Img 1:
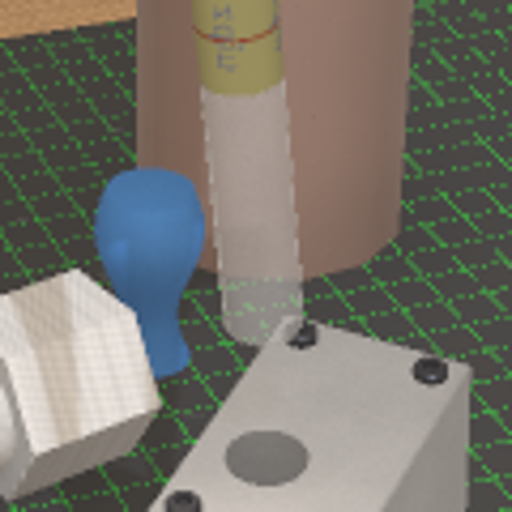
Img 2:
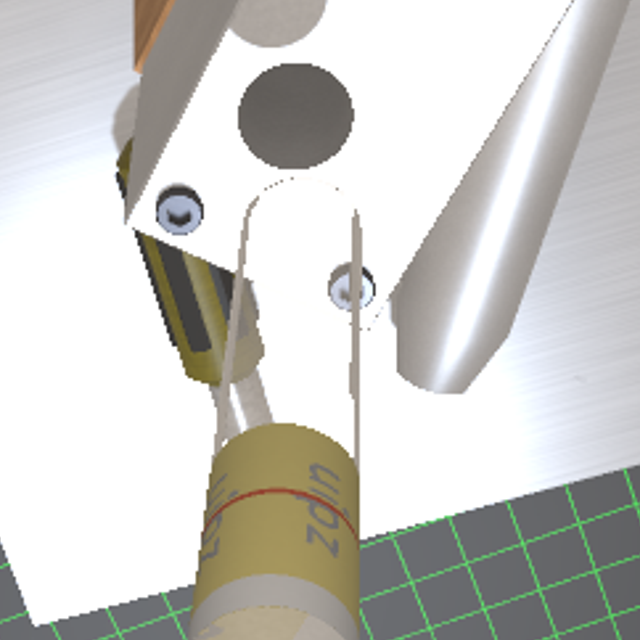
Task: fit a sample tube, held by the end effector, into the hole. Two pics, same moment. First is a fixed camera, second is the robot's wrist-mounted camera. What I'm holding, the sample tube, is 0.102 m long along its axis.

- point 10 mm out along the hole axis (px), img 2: (297, 151)
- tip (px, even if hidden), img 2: (301, 227)
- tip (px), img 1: (264, 323)
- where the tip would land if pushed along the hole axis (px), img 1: (266, 458)
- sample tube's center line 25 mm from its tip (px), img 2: (294, 341)
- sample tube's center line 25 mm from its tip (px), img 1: (253, 203)

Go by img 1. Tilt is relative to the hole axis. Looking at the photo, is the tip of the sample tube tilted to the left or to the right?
To the right.

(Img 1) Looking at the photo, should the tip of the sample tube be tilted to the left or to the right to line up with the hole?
To the left.
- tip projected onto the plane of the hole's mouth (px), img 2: (295, 119)
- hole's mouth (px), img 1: (266, 457)
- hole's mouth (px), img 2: (295, 117)
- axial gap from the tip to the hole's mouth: 29.7 mm
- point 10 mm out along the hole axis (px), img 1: (265, 413)
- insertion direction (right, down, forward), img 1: [0.07, 0.84, 0.54]
